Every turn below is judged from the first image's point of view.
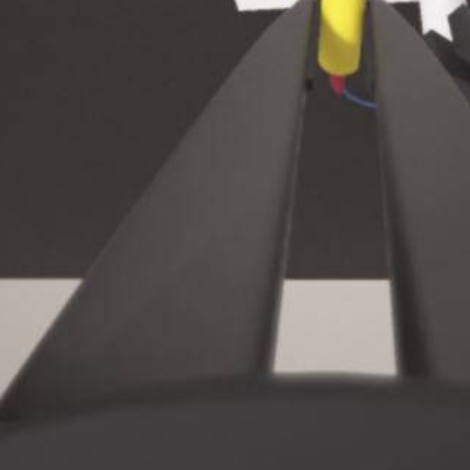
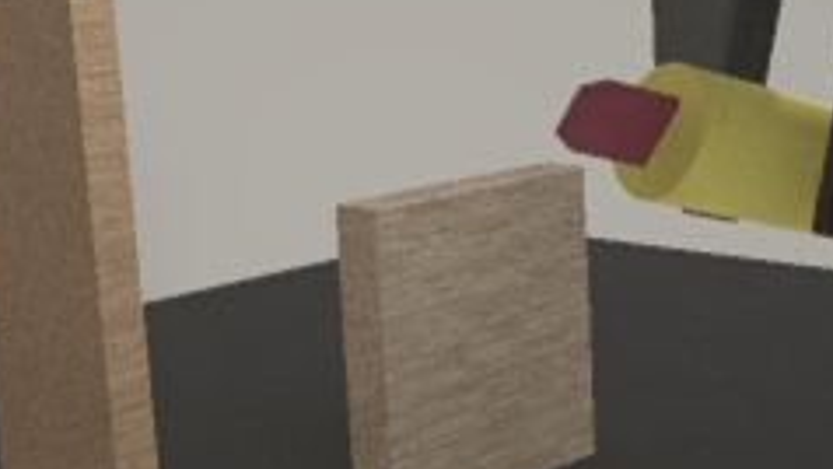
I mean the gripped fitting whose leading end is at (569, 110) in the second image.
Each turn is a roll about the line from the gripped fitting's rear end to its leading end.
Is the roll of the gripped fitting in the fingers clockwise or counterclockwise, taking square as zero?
Counterclockwise

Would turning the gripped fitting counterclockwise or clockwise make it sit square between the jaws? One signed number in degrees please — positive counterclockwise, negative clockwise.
-28

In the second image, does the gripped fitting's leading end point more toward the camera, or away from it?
Toward
